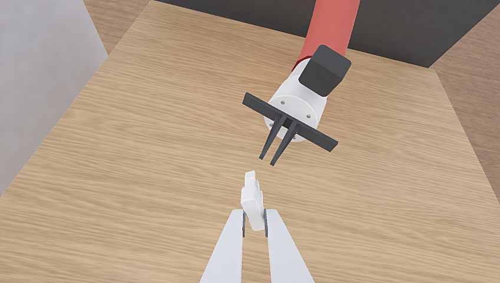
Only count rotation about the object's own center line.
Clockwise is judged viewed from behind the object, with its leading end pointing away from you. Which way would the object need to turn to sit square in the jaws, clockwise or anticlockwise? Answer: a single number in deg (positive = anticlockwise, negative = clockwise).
-17
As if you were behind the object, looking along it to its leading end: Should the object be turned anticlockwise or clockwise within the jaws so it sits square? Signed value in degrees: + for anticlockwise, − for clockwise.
-17
